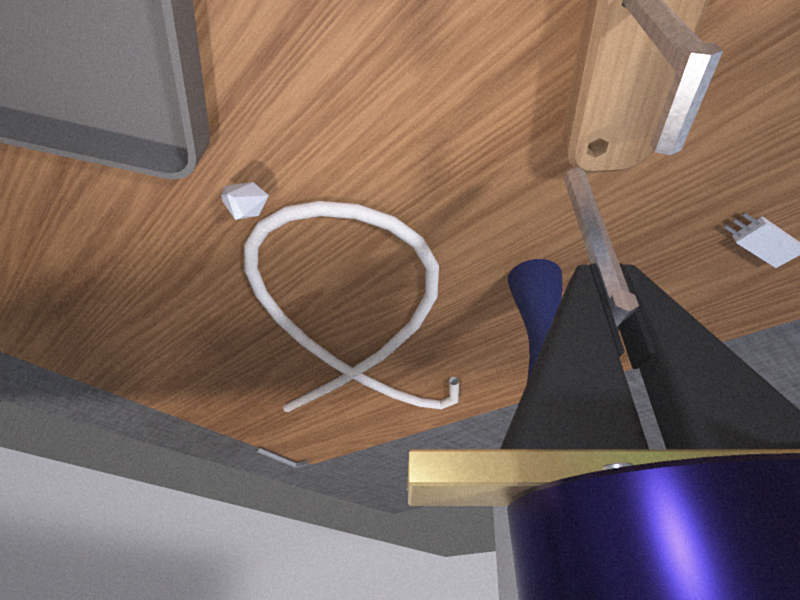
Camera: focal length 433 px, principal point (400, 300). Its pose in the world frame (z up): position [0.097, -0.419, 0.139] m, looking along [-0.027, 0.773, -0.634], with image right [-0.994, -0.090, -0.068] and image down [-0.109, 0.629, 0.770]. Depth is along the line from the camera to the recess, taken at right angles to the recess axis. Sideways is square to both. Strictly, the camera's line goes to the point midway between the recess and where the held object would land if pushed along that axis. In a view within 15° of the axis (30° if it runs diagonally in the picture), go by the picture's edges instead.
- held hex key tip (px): (573, 174)
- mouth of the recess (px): (597, 148)
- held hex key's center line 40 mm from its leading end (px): (611, 284)
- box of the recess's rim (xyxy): [586, 138, 608, 157]
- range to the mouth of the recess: 15.6 cm
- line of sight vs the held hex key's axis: 44 degrees
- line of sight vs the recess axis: 36 degrees
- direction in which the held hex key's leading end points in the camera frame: [0.00, -0.82, 0.57]

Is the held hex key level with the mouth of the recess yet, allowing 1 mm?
no
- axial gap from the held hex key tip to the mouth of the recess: 14.1 mm
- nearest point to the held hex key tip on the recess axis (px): (608, 174)
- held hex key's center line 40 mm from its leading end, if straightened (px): (605, 274)
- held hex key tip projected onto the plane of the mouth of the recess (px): (565, 148)

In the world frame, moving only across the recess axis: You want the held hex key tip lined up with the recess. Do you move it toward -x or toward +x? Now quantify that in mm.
-x, 9.6 mm

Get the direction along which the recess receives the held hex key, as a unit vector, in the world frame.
[0.00, 0.00, -1.00]

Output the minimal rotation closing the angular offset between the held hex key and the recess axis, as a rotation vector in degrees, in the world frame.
[5, 4, 0]

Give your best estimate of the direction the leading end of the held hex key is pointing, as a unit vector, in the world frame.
[0.07, -0.08, -0.99]

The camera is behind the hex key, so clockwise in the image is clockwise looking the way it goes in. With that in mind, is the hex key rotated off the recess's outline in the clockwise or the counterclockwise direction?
It's rotated off in the clockwise direction.

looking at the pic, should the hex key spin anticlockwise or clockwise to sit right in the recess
anticlockwise

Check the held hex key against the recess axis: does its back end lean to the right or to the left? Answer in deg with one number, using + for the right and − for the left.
1

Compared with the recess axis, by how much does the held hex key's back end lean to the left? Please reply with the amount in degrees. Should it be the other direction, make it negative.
-1

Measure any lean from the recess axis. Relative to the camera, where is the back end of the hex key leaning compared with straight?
Away from the camera

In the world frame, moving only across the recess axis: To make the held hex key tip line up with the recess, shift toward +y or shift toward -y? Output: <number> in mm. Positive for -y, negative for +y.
1.3
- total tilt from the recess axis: 6 degrees
